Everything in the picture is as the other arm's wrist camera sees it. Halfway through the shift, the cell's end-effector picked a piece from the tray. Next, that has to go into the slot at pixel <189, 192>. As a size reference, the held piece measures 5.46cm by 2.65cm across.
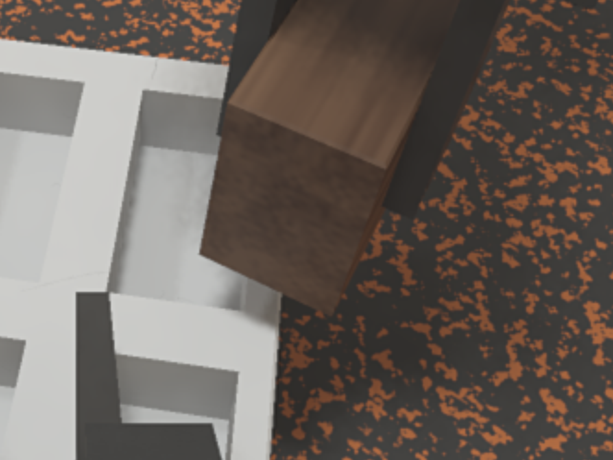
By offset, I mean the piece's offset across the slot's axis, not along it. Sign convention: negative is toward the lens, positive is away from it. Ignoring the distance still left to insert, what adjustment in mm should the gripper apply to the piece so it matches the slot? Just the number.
5.2

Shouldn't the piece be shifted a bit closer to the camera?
No

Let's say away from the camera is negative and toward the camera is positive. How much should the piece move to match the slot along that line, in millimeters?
-5.2 mm

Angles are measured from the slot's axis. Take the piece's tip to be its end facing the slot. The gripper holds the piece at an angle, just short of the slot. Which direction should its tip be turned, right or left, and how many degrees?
Right, 2 degrees

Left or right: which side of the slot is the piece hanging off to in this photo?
right

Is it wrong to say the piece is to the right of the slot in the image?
No

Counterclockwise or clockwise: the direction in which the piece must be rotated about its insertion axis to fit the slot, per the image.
counterclockwise

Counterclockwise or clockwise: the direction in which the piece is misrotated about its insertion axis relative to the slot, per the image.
clockwise
